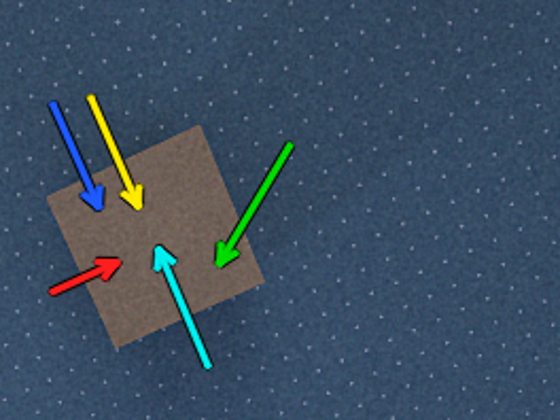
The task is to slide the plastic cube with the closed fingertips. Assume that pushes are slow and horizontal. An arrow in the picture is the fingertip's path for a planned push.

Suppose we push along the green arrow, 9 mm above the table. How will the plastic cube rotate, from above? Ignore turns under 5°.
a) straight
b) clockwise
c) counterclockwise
b

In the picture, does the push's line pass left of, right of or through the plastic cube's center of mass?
Right of it

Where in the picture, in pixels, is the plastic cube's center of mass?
(156, 241)

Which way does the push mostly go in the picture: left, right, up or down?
down

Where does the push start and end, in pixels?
From (289, 145) to (219, 263)
